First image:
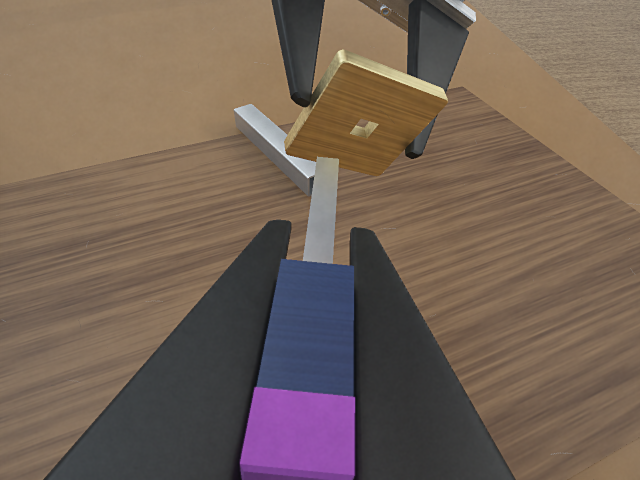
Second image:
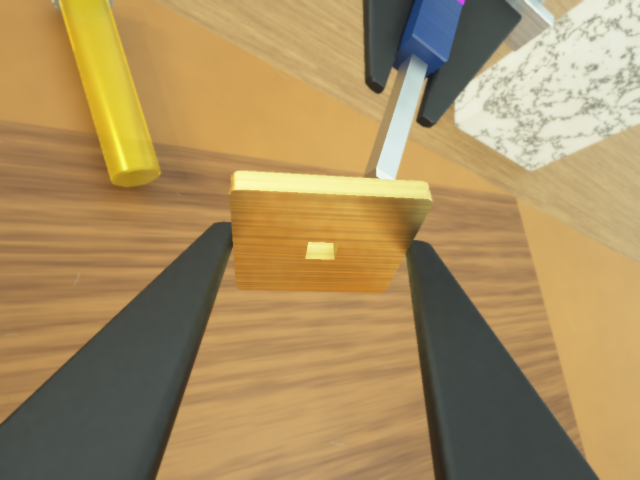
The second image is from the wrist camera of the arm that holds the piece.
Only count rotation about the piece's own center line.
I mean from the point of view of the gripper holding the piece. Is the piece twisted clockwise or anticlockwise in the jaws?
Clockwise
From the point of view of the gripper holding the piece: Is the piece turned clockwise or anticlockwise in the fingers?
Clockwise
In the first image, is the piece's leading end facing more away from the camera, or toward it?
Toward
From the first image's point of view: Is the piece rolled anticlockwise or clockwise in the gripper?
Anticlockwise
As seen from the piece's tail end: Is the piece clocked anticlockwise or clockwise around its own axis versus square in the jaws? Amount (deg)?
Clockwise, 4°
